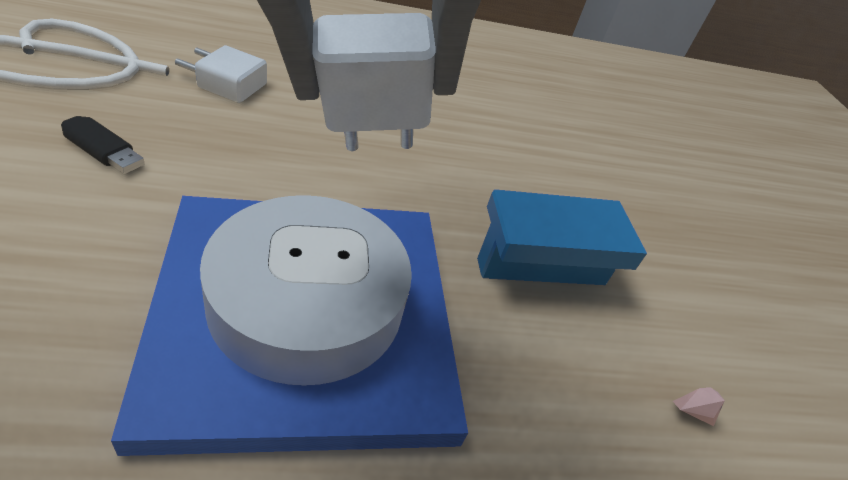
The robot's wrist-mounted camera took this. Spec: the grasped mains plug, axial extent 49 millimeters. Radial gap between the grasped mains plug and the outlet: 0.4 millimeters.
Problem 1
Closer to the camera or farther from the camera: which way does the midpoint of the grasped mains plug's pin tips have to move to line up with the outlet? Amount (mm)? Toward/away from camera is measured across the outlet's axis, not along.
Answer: 6.8 mm closer

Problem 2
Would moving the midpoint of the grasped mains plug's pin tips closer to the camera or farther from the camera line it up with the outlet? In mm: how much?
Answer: 6.8 mm closer

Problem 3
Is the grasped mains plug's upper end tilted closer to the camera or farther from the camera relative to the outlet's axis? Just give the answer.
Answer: Closer

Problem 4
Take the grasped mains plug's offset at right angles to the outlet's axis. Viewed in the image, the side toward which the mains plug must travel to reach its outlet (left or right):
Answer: Left

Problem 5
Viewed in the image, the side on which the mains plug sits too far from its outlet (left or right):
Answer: Right

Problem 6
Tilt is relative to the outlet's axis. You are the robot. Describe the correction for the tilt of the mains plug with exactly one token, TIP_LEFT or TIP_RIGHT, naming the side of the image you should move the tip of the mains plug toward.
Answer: TIP_LEFT

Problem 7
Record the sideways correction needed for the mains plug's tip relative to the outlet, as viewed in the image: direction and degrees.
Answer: Left, 9°

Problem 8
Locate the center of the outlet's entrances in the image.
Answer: (319, 253)

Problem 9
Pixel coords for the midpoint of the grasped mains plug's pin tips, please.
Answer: (379, 146)

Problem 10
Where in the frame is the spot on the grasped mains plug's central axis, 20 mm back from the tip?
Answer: (377, 107)

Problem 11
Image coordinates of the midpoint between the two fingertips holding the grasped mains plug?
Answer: (375, 74)

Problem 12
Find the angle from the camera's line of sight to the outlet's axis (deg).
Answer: 43

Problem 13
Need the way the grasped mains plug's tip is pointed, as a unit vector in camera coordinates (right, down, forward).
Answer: [-0.04, 0.47, 0.88]

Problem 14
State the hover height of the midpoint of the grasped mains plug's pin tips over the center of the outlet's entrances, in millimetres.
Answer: 51.3

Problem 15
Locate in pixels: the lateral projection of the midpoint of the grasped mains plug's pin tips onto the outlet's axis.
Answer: (329, 150)

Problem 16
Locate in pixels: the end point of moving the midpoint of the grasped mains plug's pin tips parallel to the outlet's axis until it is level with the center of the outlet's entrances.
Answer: (362, 246)
